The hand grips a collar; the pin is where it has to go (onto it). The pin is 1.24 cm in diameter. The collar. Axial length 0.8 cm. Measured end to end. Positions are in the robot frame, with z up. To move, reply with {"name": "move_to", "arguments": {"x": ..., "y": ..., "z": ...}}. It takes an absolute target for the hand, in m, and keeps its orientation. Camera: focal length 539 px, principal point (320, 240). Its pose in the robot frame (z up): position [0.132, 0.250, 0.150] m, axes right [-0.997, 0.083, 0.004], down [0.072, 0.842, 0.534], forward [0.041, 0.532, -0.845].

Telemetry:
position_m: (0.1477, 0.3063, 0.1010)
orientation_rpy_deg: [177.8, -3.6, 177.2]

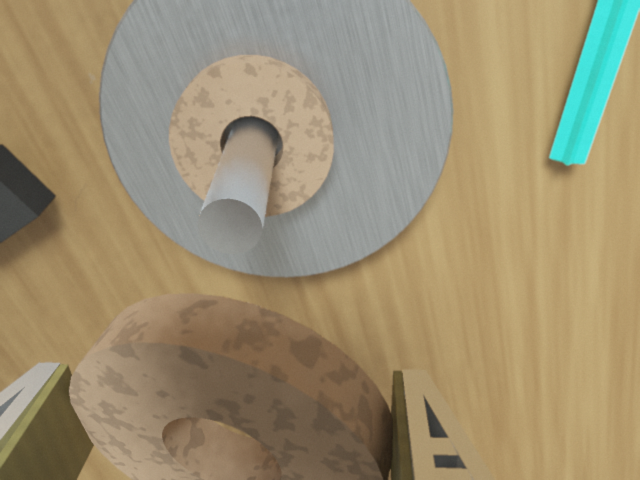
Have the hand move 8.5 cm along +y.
{"name": "move_to", "arguments": {"x": 0.1477, "y": 0.3913, "z": 0.1010}}
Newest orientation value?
[177.8, -3.6, 177.2]
